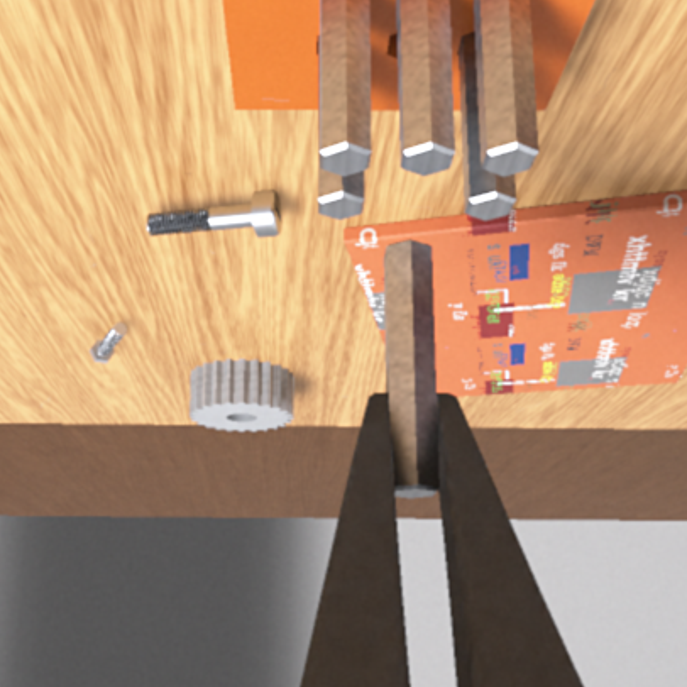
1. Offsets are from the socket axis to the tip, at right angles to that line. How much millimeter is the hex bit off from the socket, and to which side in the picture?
1 mm to the left
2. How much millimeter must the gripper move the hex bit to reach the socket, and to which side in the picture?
1 mm to the right
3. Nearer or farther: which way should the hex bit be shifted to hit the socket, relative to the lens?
Nearer
